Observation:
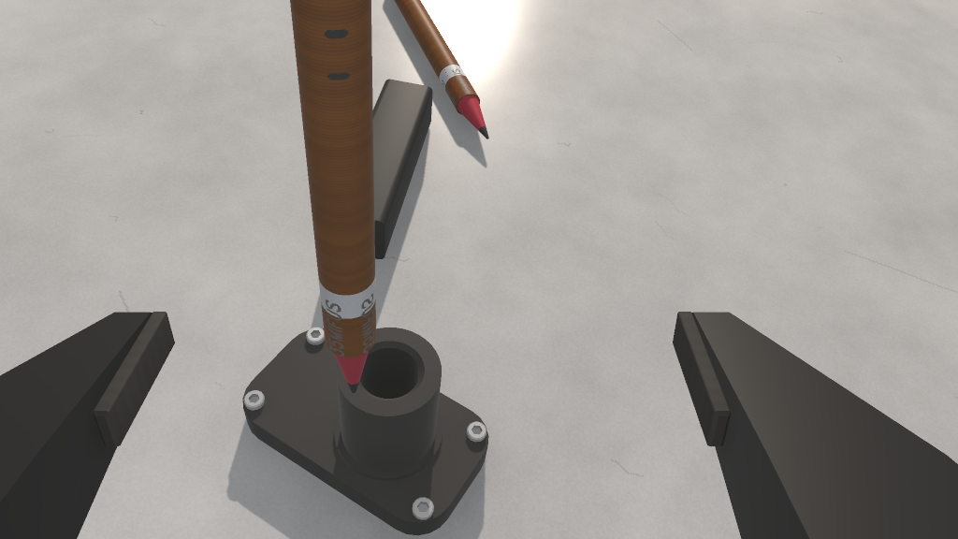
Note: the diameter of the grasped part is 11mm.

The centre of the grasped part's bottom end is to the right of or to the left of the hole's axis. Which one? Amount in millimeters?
9 mm left
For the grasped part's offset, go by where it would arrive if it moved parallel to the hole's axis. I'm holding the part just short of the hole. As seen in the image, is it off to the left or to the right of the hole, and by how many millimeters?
To the left, 9 mm
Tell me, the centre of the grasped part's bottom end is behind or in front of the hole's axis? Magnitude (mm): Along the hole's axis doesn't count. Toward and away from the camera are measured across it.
11 mm in front
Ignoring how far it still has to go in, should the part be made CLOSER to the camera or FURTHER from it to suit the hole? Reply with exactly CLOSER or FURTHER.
FURTHER
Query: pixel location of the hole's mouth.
(389, 369)
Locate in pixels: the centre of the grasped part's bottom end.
(353, 391)
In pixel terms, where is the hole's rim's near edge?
(390, 396)
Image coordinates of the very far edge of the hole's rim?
(388, 345)
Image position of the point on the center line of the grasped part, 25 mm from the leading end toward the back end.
(350, 330)
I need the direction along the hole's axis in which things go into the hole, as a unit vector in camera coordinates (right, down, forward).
[-0.09, 0.64, 0.76]
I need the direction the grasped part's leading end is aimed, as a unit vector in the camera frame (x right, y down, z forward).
[-0.09, 0.64, 0.76]
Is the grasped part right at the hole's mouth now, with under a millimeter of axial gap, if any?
no
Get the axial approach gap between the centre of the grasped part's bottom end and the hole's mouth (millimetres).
8
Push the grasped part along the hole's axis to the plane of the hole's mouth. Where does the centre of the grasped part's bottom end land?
(354, 408)
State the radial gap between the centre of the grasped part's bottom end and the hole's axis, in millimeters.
14
